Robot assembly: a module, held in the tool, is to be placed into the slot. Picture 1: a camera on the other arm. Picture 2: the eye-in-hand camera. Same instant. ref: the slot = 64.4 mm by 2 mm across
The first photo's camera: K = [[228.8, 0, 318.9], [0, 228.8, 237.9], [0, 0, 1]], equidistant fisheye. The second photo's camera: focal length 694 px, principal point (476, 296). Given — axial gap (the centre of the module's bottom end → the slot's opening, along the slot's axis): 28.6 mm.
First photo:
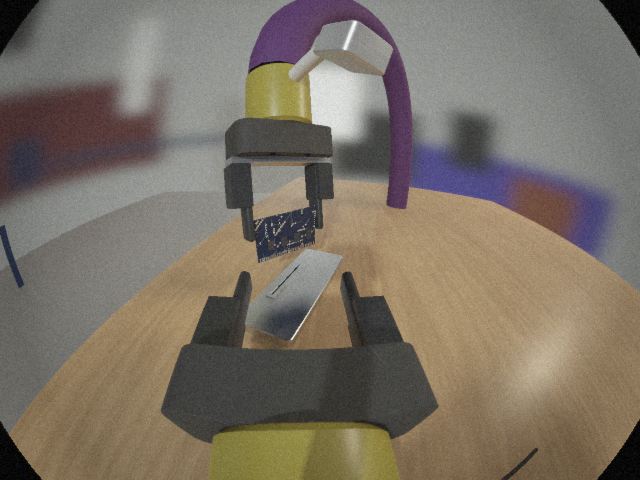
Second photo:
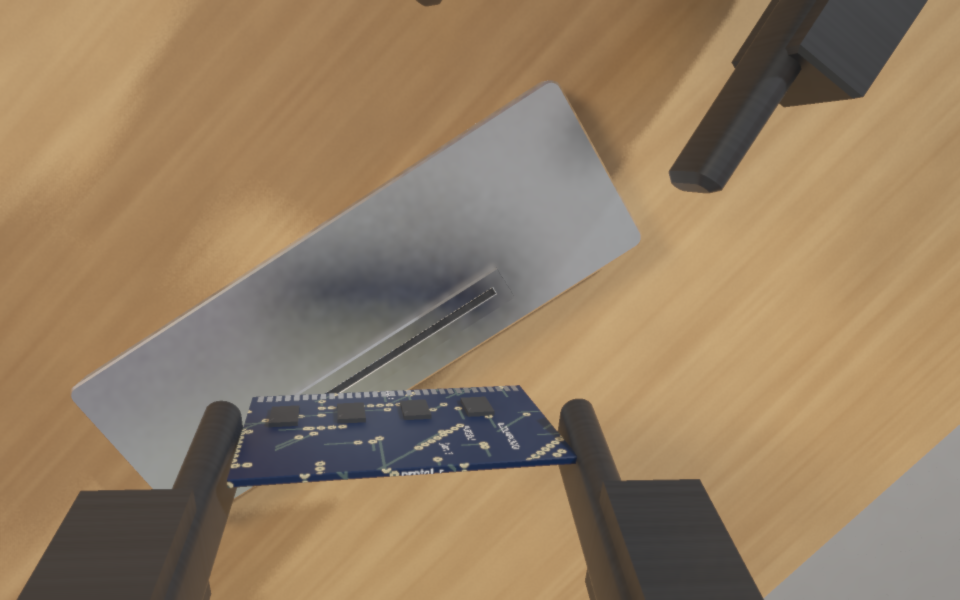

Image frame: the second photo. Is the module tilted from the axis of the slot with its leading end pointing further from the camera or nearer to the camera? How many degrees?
further, 4°
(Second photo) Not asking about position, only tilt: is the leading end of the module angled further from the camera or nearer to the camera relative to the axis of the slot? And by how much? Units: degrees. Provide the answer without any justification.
further, 4°
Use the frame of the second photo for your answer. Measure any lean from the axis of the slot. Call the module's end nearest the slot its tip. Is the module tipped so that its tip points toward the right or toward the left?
Its tip points toward the left.
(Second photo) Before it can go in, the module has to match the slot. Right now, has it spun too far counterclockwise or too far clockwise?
clockwise
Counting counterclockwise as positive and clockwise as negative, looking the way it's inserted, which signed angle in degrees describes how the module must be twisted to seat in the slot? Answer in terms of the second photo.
34°
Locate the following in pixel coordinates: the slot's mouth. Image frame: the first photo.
(287, 277)
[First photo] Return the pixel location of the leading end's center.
(288, 252)
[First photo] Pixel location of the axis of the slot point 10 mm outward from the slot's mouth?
(286, 269)
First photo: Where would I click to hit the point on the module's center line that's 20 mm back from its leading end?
(287, 234)
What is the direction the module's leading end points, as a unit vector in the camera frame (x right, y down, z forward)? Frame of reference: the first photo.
[-0.02, 0.88, 0.47]
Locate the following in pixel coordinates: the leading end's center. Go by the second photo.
(391, 393)
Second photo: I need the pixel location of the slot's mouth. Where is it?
(397, 352)
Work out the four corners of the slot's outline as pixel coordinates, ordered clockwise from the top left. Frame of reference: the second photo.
(302, 408), (490, 289), (494, 295), (306, 413)
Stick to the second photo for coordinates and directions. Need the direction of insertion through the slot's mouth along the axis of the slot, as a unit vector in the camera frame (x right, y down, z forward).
[-0.11, -0.26, 0.96]
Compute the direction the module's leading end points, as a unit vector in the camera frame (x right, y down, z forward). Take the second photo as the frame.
[-0.20, -0.20, 0.96]
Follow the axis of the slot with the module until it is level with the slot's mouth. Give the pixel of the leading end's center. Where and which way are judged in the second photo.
(391, 353)
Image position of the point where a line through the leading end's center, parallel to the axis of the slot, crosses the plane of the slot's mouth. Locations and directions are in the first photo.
(288, 277)
